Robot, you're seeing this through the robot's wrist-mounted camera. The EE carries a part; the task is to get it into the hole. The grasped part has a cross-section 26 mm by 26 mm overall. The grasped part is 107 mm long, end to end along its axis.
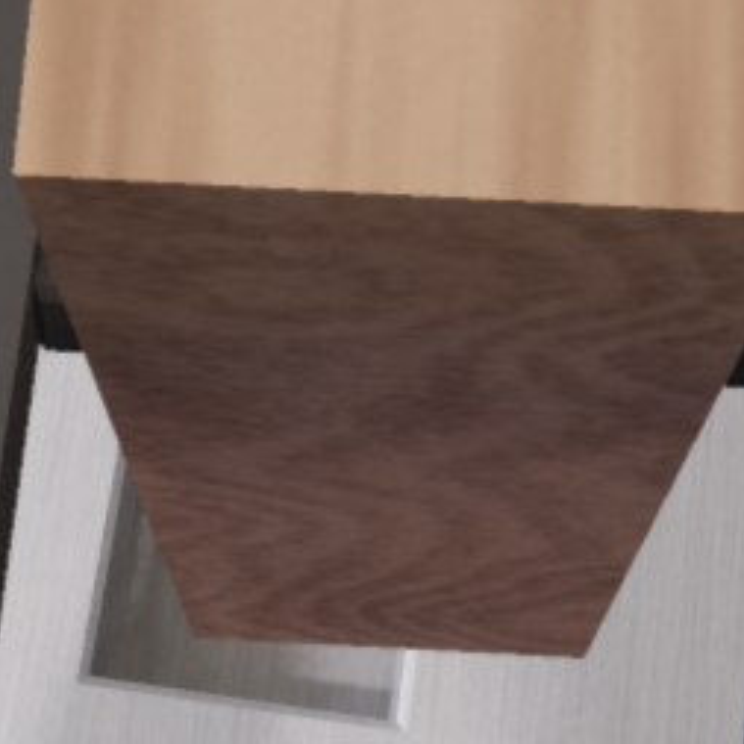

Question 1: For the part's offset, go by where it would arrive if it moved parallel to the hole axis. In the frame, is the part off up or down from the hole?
down

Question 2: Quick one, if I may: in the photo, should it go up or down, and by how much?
Up, 4 mm

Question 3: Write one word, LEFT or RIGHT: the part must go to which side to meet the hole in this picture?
LEFT

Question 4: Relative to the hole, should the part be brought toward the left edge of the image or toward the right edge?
It should be brought toward the left edge.

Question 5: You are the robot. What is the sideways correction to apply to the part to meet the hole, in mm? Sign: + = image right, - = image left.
-9 mm

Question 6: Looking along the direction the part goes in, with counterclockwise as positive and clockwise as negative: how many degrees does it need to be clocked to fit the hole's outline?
-5°

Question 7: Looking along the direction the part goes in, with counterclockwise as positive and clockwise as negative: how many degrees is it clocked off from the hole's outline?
5°

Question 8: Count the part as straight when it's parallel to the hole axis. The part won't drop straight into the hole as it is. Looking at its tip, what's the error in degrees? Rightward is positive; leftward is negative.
+2°
